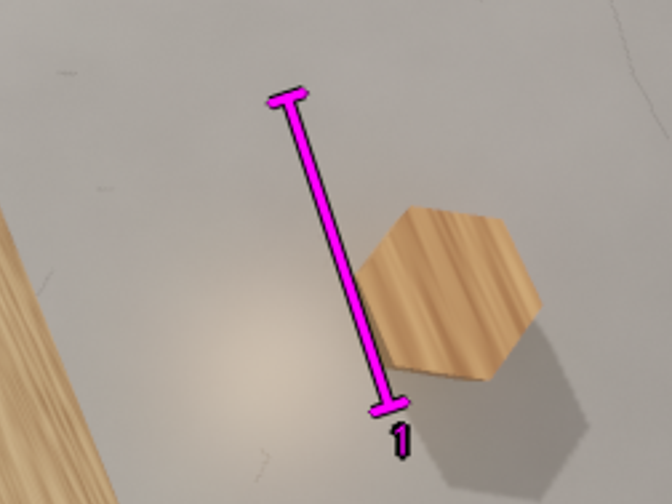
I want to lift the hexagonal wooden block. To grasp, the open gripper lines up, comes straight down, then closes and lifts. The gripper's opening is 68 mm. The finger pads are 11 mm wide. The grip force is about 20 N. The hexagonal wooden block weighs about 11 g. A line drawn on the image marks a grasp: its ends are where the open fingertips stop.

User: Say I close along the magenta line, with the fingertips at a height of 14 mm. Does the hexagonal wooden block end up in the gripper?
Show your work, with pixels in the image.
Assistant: Open fingertips: (287, 97) and (389, 406)
Way in: clear.
The fingers overlap it by 6 mm from their tips.
They only catch its edge, so the first finger pushes it aside.
Answer: No.
